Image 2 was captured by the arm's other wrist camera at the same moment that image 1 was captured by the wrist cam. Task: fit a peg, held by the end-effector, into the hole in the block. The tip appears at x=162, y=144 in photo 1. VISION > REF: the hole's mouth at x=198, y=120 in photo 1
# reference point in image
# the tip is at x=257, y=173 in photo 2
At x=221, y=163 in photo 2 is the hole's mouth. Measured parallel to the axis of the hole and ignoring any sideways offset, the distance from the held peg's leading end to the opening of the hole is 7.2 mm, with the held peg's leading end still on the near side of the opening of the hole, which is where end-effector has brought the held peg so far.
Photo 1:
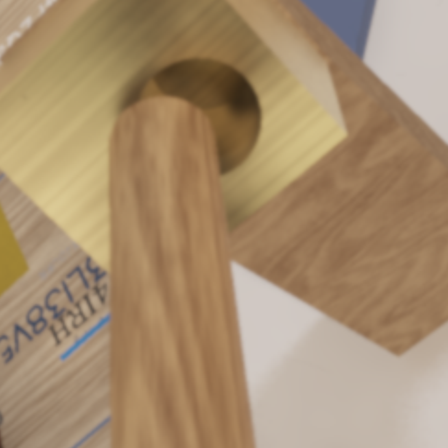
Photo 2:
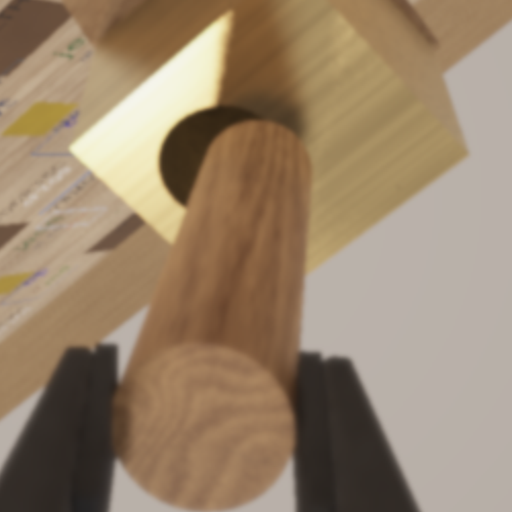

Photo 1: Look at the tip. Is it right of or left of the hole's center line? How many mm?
6 mm left
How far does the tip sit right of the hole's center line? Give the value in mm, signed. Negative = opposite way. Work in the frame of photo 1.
-6
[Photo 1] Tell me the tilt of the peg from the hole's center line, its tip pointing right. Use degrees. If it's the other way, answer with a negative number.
-5
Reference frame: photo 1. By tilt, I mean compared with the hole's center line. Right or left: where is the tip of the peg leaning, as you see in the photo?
left
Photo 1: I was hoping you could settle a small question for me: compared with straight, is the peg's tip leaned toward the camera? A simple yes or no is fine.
Yes
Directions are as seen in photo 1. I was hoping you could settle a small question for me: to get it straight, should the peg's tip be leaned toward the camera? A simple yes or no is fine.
No
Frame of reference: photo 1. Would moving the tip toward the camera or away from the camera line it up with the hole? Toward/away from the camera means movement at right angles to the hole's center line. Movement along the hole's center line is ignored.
toward
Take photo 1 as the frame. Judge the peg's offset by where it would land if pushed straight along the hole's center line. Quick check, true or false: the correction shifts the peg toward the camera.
True
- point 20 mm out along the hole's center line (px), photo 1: x=196, y=159
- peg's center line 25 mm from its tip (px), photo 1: x=167, y=228
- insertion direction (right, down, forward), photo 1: [0.05, -0.48, 0.88]
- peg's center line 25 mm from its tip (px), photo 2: x=248, y=218
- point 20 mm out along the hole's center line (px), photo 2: x=219, y=221
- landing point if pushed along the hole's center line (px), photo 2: x=257, y=154
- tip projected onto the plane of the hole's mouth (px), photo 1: x=163, y=130
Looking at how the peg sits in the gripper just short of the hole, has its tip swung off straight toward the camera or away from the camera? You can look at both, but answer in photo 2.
Its tip has swung 12° away from the camera.
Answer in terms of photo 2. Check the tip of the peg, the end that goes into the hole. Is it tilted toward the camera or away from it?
Away from it
